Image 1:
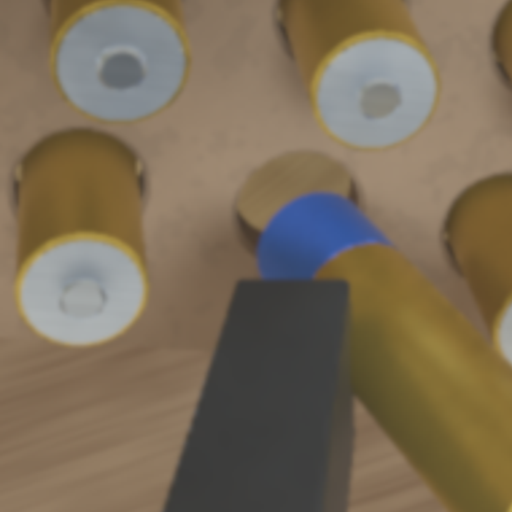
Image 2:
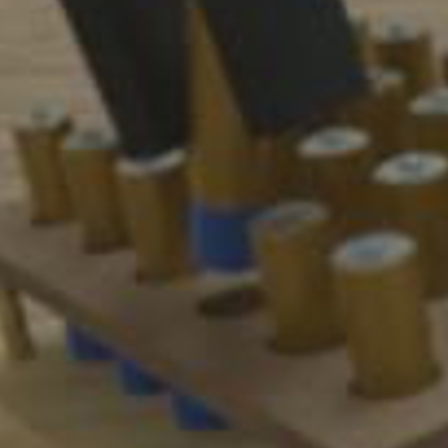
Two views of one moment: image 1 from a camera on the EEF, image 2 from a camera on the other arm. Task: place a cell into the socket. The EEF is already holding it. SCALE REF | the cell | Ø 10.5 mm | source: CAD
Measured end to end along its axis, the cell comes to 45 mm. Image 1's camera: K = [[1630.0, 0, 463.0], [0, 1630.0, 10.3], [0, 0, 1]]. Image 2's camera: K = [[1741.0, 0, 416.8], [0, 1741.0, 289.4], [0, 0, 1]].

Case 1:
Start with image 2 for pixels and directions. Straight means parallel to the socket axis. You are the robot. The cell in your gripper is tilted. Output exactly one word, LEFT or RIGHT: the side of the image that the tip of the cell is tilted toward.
LEFT

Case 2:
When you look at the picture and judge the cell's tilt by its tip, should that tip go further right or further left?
The tip should go further right.

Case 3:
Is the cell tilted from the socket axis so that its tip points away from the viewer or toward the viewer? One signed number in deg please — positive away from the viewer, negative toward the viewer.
11
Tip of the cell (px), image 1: (310, 243)
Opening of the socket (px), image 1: (299, 210)
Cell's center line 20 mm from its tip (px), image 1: (408, 355)
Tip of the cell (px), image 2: (231, 256)
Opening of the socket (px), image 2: (239, 299)
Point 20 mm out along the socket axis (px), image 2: (210, 169)
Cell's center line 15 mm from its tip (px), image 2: (229, 163)
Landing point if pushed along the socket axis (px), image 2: (240, 298)
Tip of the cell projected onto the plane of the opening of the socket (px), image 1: (300, 207)
